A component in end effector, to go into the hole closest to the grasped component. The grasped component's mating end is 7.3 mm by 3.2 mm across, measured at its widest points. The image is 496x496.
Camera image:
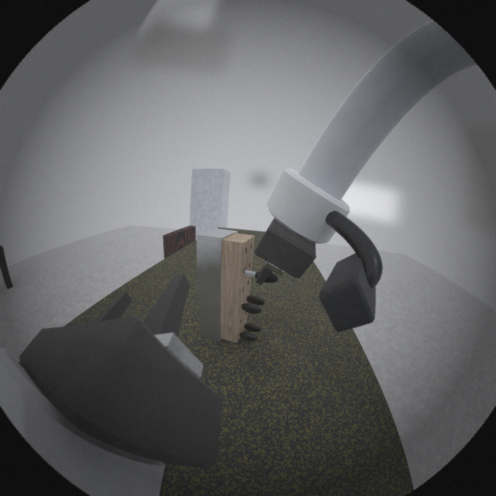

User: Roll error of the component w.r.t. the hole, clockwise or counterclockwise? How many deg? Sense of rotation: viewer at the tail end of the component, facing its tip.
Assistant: Can't tell exactly from this view: somewhere between 4 deg clockwise and 75 deg counterclockwise. I'd look again from closer, or from another side.
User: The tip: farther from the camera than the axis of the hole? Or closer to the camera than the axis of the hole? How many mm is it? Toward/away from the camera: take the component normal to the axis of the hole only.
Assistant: Can't tell exactly from this view: somewhere between 14 mm closer and 6 mm farther. A closer look or another angle would help.
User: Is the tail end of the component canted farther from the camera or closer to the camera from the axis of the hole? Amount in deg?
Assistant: Can't tell exactly from this view: probably between 10 deg closer and 18 deg farther. A closer look or another angle would help.
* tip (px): (244, 272)
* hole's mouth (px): (244, 270)
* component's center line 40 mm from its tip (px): (276, 278)
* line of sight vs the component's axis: 75 deg
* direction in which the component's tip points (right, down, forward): [-0.95, -0.15, 0.27]
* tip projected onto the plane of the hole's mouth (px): (243, 272)
